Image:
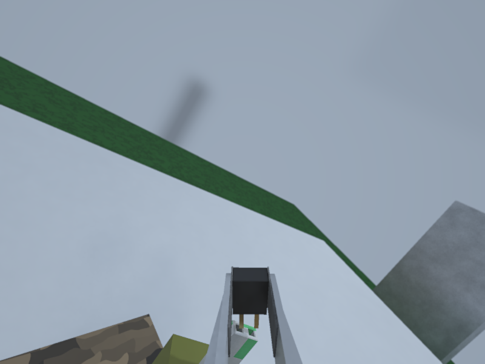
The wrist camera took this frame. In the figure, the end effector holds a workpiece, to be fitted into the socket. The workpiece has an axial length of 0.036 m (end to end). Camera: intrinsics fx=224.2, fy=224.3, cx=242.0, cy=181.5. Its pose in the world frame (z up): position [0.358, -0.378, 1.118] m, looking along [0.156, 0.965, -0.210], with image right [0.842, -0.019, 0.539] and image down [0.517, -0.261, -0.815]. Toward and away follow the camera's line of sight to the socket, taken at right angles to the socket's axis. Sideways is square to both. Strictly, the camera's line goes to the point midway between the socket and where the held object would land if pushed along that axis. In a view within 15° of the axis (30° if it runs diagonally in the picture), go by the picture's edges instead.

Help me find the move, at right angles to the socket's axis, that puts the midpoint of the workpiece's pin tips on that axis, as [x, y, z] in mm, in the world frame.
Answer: [0.0, 0.1, 0.0]
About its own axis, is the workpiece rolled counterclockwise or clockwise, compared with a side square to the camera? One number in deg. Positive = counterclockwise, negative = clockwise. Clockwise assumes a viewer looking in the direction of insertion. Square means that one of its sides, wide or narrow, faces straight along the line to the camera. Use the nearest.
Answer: 3
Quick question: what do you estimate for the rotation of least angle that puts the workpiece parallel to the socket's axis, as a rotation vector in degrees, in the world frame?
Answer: [-6, 32, 0]
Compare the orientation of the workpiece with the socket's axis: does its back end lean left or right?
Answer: Left
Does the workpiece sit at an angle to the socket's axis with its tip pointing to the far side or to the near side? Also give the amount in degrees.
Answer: 24 degrees to the far side
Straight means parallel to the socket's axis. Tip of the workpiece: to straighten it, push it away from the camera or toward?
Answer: Toward
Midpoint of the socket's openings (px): [245, 329]
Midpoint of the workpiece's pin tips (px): [248, 326]
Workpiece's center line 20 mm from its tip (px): [249, 298]
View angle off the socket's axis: 52 degrees
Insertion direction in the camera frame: [-0.54, 0.82, 0.21]
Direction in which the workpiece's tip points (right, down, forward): [-0.01, 0.93, 0.36]
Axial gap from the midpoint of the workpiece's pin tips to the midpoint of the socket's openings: 3.0 mm
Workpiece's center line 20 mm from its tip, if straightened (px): [269, 300]
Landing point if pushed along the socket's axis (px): [245, 330]
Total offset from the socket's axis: 0.1 mm
